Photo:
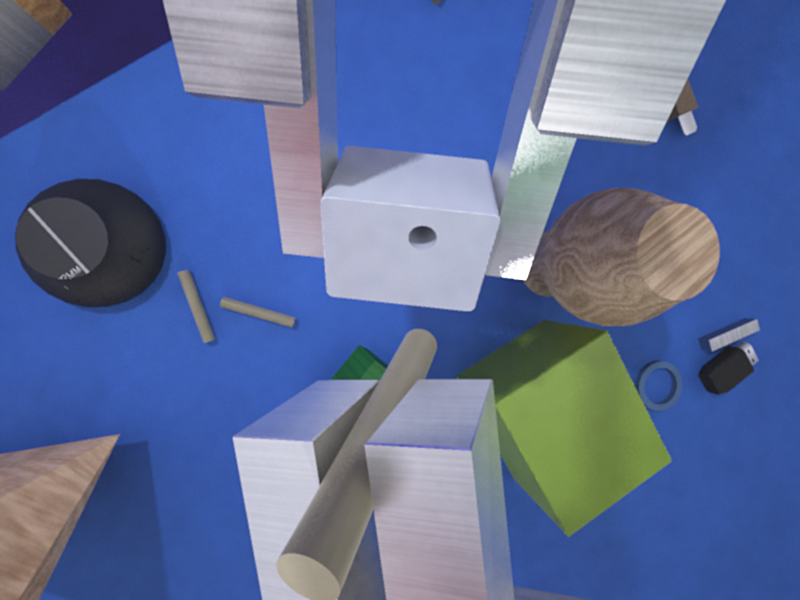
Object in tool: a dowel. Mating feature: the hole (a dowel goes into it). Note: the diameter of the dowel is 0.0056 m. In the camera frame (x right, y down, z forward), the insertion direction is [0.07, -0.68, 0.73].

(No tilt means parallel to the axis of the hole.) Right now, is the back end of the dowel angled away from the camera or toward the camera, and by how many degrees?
Toward the camera, 18.8 degrees
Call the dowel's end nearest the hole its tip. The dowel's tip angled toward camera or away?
away
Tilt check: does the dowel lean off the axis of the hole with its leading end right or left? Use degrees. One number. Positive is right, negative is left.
12.3
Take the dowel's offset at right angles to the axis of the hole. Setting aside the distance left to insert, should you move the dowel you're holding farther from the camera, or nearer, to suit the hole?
Nearer
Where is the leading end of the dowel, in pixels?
(420, 343)
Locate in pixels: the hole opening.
(422, 238)
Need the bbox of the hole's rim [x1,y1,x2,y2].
[408, 225, 436, 249]
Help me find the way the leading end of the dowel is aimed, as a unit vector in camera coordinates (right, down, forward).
[0.28, -0.39, 0.88]
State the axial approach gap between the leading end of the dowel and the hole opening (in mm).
28 mm
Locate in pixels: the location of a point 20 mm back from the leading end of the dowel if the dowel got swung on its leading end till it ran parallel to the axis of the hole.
(414, 463)
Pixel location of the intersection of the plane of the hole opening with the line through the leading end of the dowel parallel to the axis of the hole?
(425, 245)
